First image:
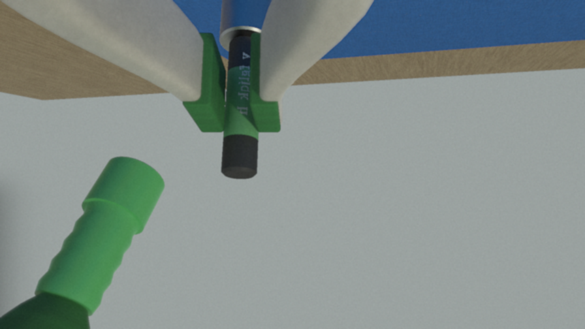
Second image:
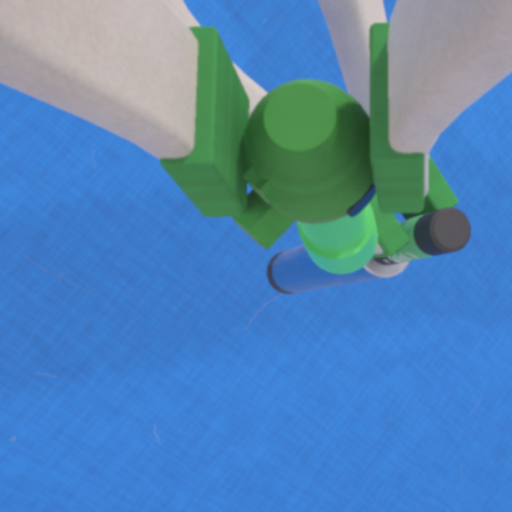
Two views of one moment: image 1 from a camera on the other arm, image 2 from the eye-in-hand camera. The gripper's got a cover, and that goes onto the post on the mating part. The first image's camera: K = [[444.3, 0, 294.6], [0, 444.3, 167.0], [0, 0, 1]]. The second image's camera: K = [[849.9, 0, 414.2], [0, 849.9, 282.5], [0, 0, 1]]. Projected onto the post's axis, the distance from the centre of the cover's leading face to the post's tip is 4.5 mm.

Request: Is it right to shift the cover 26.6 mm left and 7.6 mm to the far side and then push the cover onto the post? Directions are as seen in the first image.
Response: No. That move goes the wrong way. Tilt the cover's tail end 17° right and 19° to the far side, pivoting on its leading end. Move the cover 26.6 mm right and 7.6 mm to the far side. Then push it straight on.
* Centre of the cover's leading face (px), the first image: (136, 175)
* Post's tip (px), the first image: (238, 175)
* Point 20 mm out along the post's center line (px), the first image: (235, 245)
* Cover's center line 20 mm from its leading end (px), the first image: (98, 243)
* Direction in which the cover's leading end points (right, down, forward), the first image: [0.21, -0.75, 0.62]
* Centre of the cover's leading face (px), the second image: (341, 239)
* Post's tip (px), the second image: (452, 229)
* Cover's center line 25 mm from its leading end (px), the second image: (329, 201)
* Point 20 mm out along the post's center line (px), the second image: (493, 218)
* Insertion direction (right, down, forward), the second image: [-0.38, 0.05, 0.92]
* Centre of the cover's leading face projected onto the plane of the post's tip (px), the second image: (335, 241)
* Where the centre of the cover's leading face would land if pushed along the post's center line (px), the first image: (138, 158)
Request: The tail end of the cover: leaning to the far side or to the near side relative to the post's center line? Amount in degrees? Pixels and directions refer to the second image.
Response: 19° to the near side
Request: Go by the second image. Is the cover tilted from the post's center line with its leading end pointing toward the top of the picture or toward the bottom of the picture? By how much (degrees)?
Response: 16° down
